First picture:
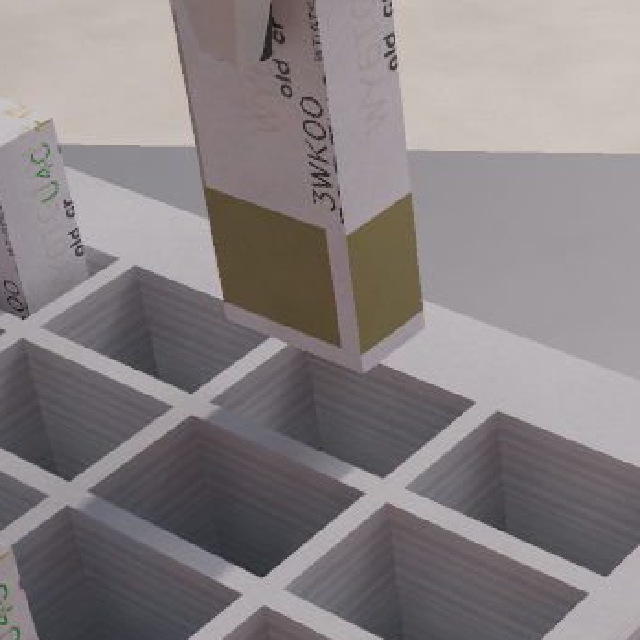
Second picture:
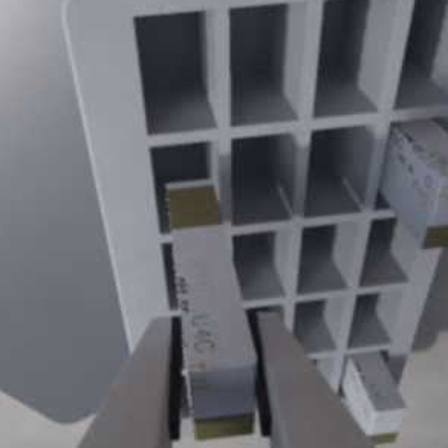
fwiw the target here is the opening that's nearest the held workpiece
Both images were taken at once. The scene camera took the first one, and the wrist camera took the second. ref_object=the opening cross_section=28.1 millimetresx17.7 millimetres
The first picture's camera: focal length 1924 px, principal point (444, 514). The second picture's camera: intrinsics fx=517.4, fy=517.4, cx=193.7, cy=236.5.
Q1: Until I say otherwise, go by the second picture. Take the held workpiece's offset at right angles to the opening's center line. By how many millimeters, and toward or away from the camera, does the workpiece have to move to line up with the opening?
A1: 1 mm toward the camera.
